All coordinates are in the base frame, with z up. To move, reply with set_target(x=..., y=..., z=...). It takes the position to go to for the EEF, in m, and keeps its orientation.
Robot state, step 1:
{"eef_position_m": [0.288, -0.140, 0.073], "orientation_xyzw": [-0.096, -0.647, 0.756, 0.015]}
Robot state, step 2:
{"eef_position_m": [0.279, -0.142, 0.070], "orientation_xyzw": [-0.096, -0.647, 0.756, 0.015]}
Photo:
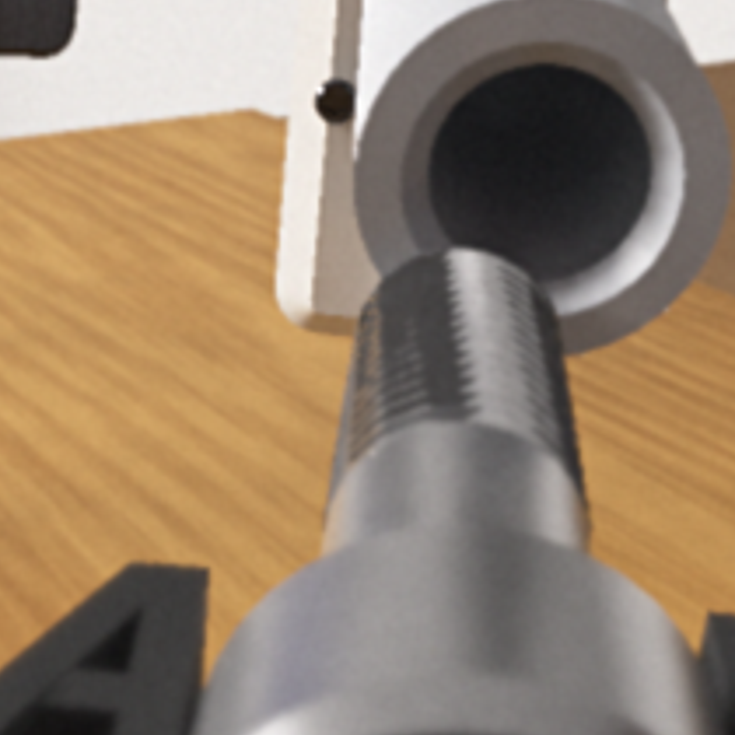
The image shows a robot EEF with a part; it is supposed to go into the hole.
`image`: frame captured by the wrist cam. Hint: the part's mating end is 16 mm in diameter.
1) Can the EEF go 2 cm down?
set_target(x=0.279, y=-0.142, z=0.050)
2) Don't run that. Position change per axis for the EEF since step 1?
[-0.009, -0.002, -0.003]
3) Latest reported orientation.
[-0.096, -0.647, 0.756, 0.015]
